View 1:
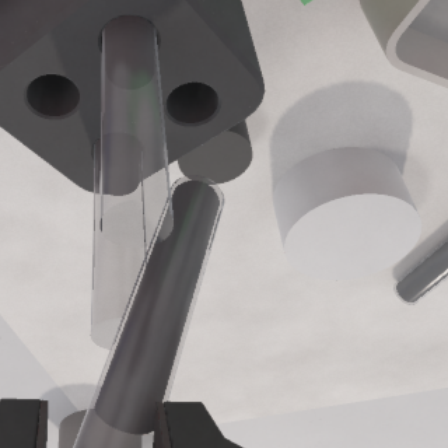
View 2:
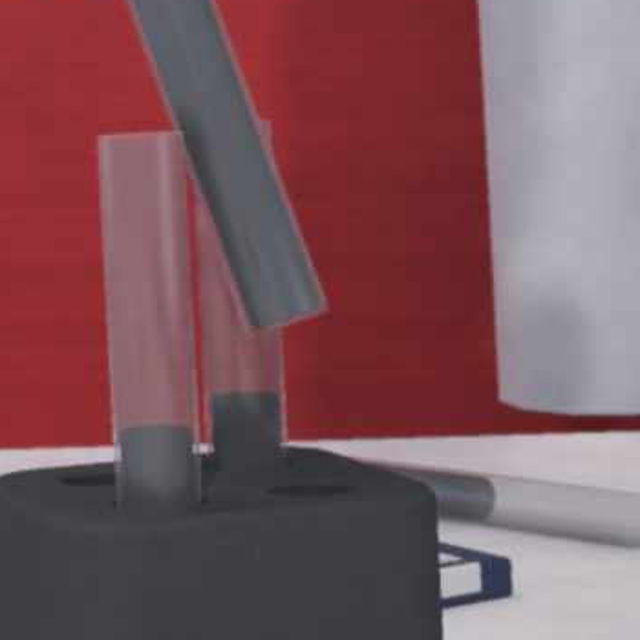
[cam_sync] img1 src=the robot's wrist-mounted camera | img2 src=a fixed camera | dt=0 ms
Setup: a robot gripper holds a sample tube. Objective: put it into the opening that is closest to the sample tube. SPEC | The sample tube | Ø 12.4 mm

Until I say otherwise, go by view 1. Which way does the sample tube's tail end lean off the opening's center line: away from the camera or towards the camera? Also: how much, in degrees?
5 deg towards
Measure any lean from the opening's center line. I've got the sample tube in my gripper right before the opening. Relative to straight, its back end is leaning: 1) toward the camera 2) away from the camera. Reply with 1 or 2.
1
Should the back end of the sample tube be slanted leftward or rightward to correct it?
It should be slanted rightward.
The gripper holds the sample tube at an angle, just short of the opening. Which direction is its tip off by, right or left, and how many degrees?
Right, 18 degrees
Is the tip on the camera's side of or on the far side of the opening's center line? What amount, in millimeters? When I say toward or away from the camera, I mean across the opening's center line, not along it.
5 mm to the far side
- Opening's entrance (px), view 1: (192, 104)
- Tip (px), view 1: (198, 193)
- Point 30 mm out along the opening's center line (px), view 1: (205, 193)
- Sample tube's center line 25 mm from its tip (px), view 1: (170, 278)
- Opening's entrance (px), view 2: (312, 487)
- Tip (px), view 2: (288, 324)
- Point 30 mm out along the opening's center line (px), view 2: (301, 287)
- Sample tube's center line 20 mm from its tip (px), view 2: (242, 196)
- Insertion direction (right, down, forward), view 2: [0.06, 1.00, 0.04]
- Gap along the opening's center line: 25 mm
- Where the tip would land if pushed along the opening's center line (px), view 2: (297, 493)
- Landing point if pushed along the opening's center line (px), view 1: (188, 121)
